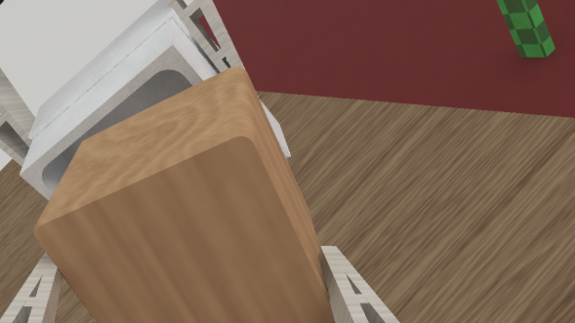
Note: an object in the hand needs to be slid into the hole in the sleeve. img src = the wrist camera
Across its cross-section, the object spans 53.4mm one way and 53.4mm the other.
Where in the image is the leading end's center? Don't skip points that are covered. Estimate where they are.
(196, 182)
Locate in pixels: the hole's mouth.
(160, 184)
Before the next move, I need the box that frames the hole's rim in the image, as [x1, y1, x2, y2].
[33, 60, 284, 280]
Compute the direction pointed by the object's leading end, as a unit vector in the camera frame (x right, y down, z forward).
[0.08, -0.51, 0.85]
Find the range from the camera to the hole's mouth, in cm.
19.8 cm
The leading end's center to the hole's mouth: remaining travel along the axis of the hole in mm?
15.7 mm
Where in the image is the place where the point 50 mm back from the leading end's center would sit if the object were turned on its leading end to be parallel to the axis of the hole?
(206, 292)
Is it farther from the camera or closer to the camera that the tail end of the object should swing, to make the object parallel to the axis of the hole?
farther
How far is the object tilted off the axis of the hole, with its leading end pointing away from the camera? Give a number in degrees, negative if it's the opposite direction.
6
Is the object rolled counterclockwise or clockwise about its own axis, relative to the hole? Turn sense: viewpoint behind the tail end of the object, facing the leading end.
clockwise
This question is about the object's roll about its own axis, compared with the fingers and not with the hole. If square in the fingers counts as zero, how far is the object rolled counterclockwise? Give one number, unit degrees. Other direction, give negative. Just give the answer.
27
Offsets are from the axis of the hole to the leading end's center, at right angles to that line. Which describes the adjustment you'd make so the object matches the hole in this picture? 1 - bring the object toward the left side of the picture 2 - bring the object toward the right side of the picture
1
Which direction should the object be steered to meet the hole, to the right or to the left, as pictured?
It should be steered to the left.
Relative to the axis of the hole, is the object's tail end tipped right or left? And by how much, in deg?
left, 5°
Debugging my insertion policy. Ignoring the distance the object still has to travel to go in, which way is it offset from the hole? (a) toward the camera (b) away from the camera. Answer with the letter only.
a
